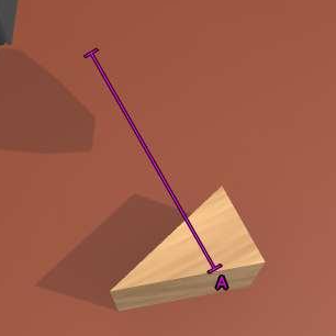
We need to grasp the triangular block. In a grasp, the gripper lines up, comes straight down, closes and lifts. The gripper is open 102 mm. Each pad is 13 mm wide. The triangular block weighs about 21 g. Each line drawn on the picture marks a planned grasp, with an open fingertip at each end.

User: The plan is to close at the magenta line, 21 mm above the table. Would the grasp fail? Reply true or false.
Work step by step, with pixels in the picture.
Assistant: Open fingertips: [91, 53] and [214, 268]
Way in: a finger hits the triangular block at [204, 265].
Answer: true
